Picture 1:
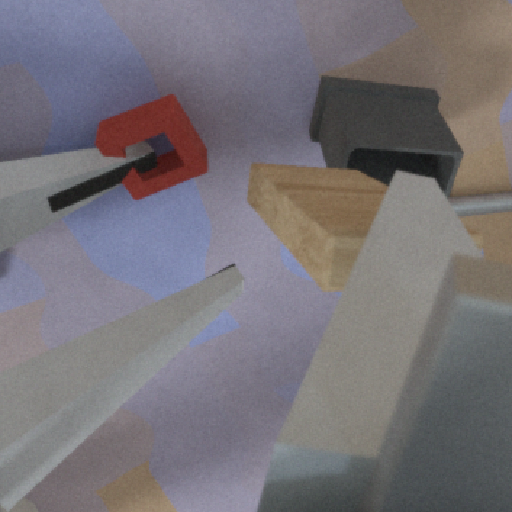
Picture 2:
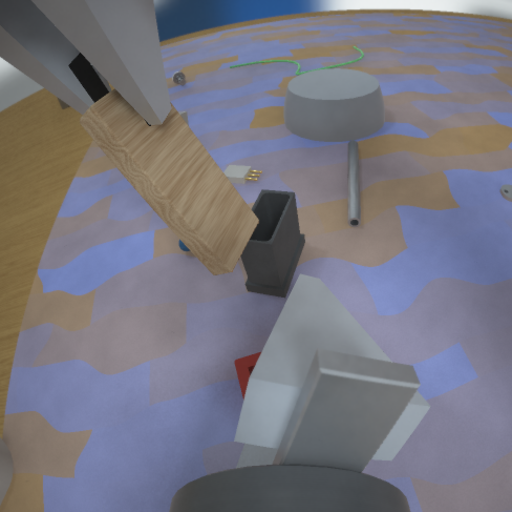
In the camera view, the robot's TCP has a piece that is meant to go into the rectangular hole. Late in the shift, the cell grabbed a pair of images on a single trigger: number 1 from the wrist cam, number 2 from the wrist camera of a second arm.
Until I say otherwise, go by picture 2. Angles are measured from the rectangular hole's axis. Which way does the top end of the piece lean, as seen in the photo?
Left

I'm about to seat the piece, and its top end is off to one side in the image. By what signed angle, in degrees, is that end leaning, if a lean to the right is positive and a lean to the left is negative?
-21°

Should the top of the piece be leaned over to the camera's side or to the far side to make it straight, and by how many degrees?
To the camera's side, 15 degrees.

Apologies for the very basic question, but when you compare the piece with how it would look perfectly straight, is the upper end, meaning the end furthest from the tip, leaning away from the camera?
Yes

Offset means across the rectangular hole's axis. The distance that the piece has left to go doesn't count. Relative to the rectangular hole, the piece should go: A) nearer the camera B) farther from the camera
B

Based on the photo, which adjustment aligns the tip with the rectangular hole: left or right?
right

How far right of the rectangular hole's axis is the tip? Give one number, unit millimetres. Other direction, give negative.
-17
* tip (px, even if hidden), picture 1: (303, 185)
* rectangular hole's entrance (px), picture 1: (400, 173)
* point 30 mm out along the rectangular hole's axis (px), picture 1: (425, 229)
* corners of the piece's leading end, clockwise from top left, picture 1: (253, 165), (353, 172), (350, 203), (249, 198)
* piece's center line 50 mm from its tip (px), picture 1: (352, 221)
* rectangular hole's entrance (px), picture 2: (266, 214)
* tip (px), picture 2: (238, 248)
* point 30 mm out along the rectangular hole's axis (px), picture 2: (256, 168)
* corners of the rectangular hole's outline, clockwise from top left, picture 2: (263, 191), (290, 193), (269, 241), (239, 237)
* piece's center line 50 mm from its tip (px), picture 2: (167, 162)
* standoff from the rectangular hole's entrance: 10 mm
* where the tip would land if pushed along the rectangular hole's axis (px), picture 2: (243, 262)
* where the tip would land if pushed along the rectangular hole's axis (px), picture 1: (298, 166)

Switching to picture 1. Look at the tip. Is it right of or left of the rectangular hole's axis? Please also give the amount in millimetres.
left, 30 mm

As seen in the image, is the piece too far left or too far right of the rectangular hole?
Too far left
